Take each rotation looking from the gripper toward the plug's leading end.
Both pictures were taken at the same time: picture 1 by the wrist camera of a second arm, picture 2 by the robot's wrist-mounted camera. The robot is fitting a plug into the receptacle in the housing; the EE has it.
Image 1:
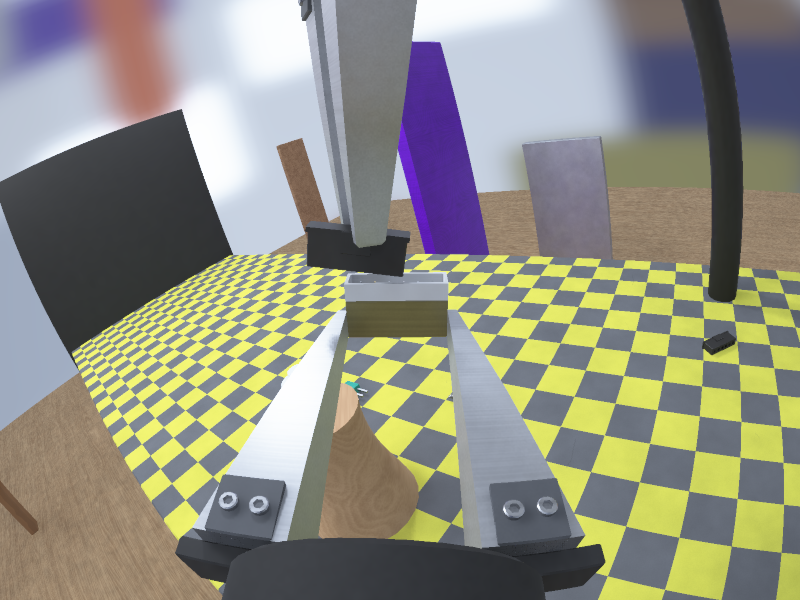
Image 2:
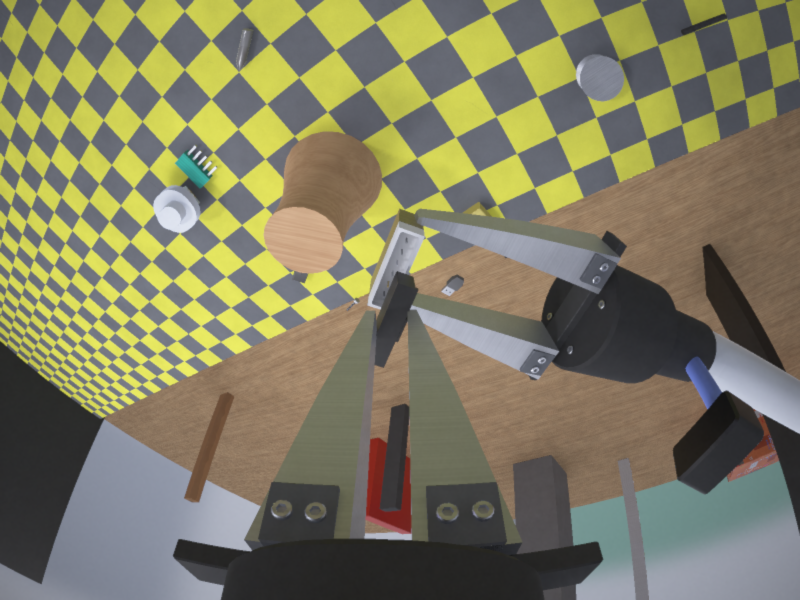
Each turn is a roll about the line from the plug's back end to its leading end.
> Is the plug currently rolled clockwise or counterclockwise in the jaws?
clockwise

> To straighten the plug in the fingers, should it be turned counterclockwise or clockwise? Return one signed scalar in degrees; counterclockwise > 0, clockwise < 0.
22.9
